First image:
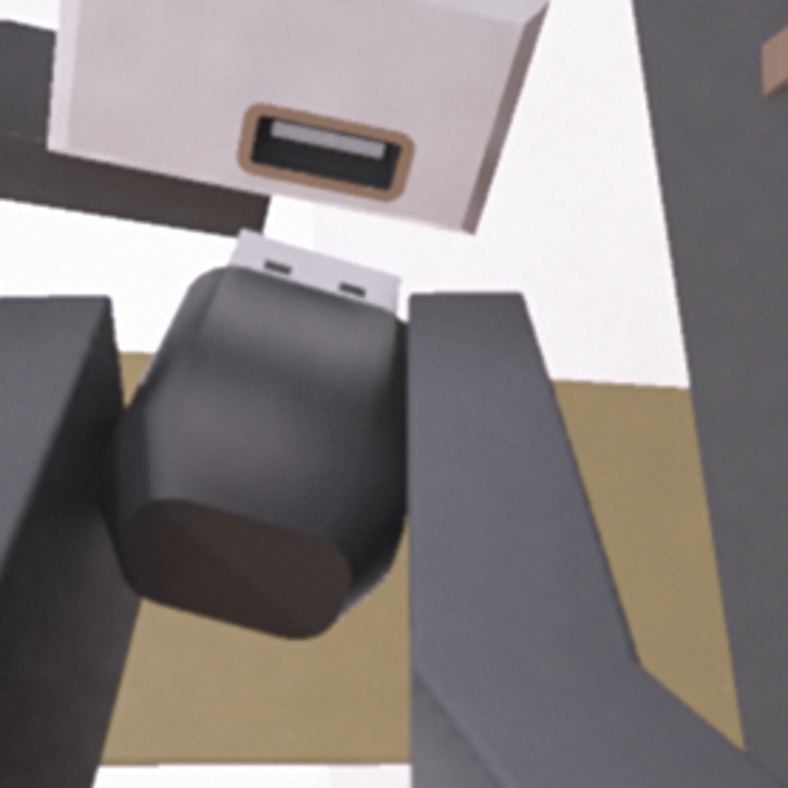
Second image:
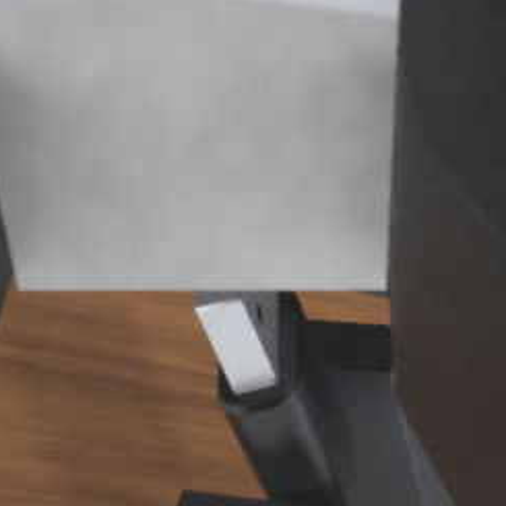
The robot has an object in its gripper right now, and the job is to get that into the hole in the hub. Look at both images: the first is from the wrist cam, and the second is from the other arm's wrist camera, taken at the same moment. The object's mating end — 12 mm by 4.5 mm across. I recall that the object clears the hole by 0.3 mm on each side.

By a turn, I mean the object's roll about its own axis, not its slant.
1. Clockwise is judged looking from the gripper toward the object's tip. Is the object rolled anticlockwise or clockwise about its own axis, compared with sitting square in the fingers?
Clockwise
